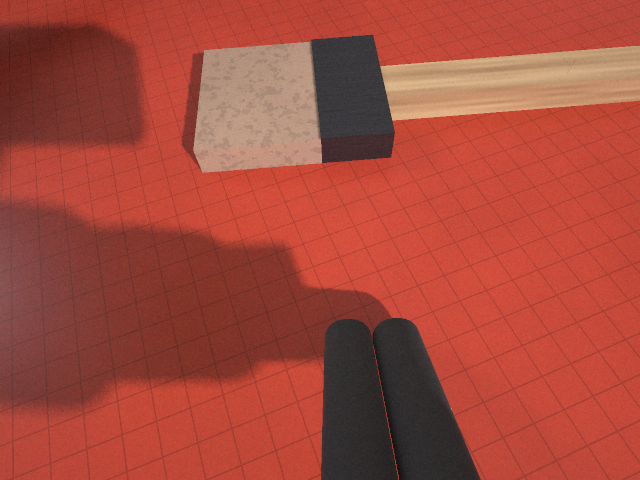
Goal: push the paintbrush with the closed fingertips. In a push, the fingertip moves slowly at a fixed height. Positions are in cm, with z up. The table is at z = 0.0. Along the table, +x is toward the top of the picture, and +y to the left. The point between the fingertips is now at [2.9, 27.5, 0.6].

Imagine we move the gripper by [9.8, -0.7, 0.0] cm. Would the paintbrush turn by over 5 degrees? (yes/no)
no

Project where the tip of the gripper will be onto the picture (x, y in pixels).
[373, 95]

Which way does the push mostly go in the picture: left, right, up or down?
up
